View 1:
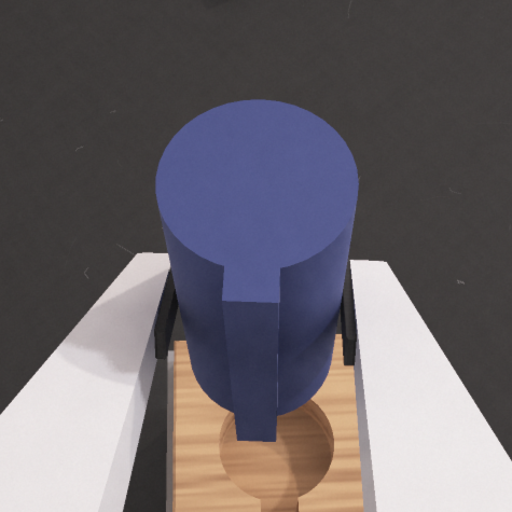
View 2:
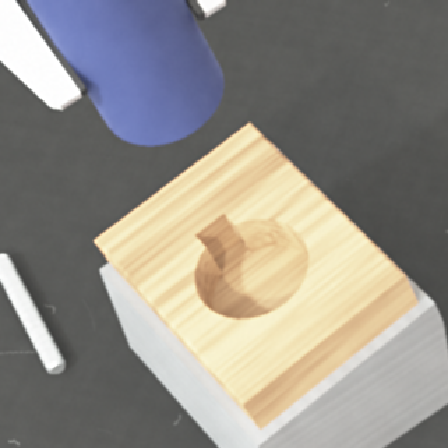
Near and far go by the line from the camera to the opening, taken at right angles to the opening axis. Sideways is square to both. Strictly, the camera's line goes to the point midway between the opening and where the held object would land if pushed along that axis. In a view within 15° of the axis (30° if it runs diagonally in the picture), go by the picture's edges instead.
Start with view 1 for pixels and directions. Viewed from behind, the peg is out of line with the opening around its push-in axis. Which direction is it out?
Clockwise
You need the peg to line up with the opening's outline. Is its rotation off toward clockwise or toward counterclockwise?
It's off toward clockwise.
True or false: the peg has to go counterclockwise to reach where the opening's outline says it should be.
True.
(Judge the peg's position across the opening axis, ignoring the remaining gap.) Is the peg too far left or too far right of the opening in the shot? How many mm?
Left, 3.3 mm
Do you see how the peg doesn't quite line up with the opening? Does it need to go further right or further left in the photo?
It needs to go further right.
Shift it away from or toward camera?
Away
